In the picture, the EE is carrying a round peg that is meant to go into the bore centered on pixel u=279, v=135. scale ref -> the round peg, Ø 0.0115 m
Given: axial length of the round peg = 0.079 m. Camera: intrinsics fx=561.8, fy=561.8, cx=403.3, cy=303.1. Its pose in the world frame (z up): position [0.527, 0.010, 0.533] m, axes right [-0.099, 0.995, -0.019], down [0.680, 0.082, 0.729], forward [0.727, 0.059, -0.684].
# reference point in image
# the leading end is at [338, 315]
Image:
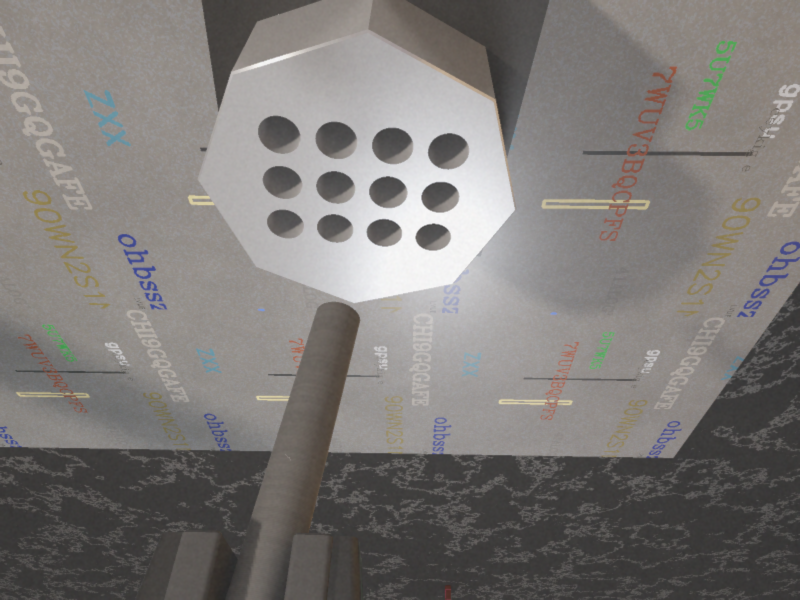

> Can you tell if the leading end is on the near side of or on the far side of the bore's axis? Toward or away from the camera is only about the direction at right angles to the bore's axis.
Far side
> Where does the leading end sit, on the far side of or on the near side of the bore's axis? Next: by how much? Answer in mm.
Far side, 19.8 mm
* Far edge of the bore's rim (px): [276, 153]
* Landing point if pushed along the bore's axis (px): [352, 211]
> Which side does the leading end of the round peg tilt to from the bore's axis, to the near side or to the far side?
Near side
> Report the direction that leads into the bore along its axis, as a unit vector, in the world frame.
[0.00, 0.00, -1.00]
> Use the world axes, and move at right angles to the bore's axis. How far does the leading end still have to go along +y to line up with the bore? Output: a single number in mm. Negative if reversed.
-20.9
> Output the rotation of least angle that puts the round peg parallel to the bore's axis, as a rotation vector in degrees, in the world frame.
[-7, -3, 0]
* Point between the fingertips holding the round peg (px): [266, 549]
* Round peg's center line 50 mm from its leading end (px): [285, 505]
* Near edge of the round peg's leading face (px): [342, 302]
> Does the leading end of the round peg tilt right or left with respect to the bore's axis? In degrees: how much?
Right, 6 degrees
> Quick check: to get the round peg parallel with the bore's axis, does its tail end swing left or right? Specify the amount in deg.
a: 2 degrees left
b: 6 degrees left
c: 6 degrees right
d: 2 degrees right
c
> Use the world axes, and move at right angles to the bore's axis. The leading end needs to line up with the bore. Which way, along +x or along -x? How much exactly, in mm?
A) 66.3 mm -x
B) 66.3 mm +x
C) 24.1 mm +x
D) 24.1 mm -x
D
